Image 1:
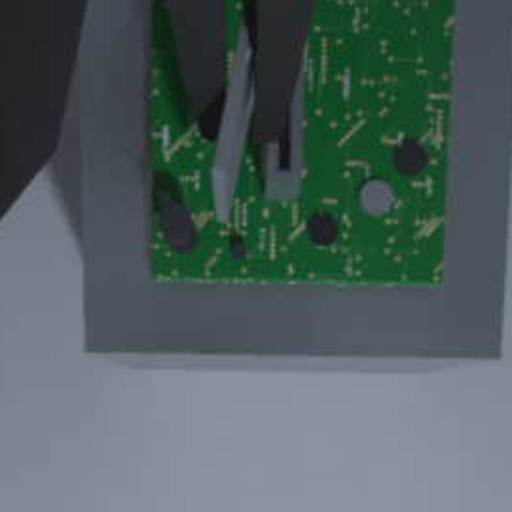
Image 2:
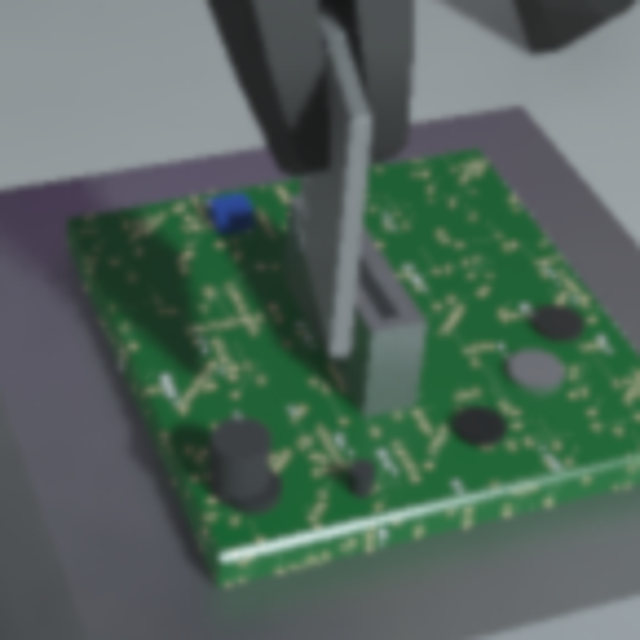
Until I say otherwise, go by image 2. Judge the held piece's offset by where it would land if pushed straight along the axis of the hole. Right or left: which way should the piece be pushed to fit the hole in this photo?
It should be pushed to the right.

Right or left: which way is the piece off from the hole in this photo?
It's off to the left.

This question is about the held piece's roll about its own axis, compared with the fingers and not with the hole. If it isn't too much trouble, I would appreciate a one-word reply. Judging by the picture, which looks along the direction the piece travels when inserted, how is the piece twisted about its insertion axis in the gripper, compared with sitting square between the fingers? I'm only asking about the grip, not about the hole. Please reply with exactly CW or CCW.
CW

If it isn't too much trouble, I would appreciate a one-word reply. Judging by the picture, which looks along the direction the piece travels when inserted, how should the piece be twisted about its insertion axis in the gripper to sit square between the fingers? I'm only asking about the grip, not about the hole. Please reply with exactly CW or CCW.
CCW

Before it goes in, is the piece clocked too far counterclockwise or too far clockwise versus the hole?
clockwise

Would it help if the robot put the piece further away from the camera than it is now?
Yes

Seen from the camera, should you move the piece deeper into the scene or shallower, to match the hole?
Deeper
